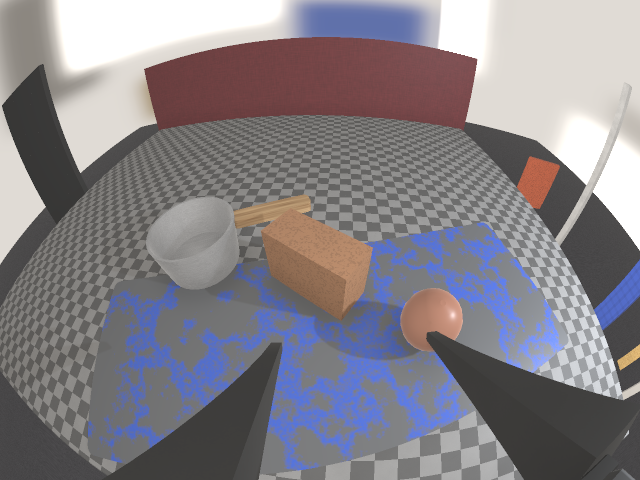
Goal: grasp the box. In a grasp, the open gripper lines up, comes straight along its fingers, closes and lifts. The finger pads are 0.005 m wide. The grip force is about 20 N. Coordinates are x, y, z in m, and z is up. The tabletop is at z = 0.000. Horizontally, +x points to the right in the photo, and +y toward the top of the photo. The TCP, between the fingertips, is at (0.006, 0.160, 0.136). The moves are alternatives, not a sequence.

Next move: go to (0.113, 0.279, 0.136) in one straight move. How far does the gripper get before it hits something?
All the way

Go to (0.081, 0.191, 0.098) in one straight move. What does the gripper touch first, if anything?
Nothing

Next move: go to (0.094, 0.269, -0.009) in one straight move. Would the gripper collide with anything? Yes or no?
Yes
